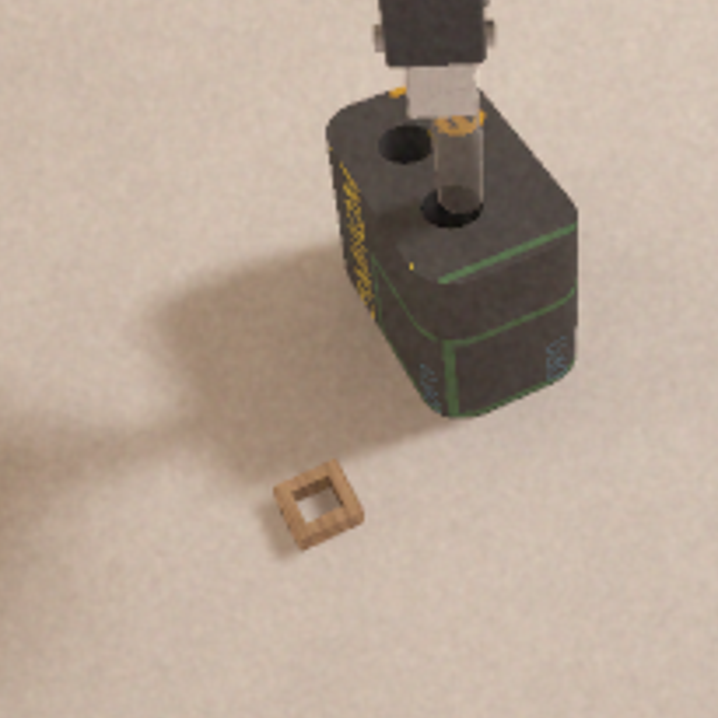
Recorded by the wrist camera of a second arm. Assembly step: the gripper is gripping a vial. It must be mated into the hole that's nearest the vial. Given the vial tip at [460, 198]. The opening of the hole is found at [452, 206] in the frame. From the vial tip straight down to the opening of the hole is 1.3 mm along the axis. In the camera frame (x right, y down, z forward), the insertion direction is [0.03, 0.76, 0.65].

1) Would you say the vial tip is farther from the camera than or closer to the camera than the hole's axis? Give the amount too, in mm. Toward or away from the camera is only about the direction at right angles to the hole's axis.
Farther, 0.8 mm
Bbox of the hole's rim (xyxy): [421, 185, 482, 228]

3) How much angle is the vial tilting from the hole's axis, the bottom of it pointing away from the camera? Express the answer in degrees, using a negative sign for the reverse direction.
3
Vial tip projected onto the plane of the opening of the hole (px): [461, 203]
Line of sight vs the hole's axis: 46°
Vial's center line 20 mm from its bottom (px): [456, 128]
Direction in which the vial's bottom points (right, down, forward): [0.03, 0.73, 0.69]
